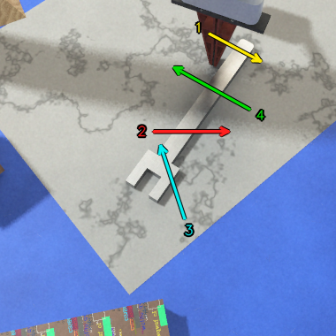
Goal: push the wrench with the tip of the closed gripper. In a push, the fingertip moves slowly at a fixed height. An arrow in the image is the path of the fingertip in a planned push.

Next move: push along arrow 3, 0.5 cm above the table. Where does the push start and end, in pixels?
From [184, 218] to [160, 146]

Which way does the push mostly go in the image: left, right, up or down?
up

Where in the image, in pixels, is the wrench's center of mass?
[193, 120]

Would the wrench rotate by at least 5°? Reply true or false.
true
